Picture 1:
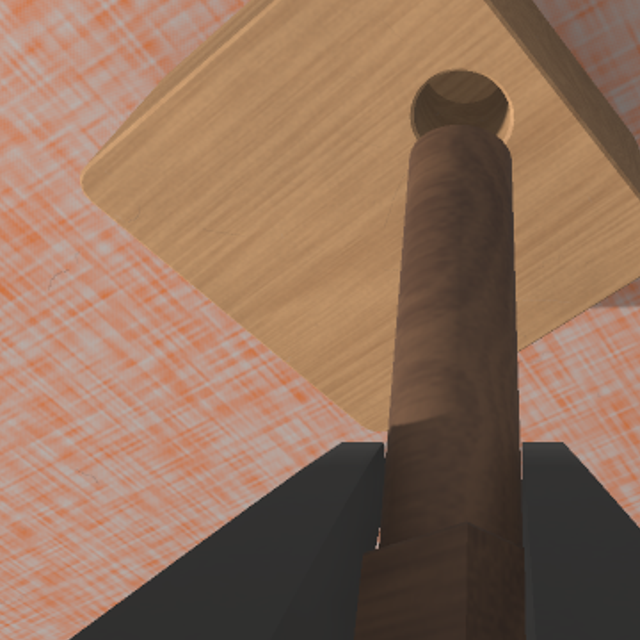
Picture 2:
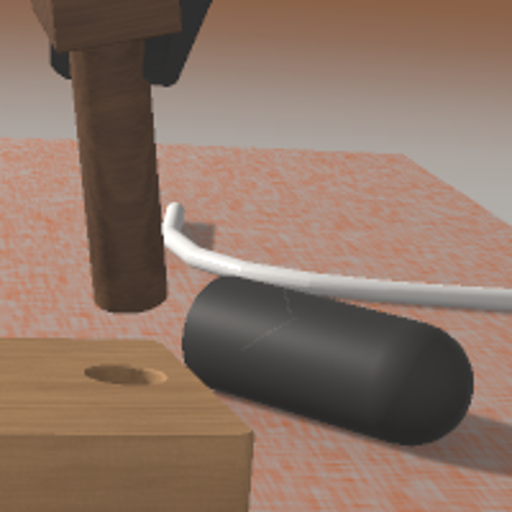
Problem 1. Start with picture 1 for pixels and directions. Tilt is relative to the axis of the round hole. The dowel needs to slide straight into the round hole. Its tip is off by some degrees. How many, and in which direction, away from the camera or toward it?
19 degrees, toward the camera.

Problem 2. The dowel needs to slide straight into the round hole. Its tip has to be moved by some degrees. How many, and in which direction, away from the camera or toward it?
19 degrees, away from the camera.
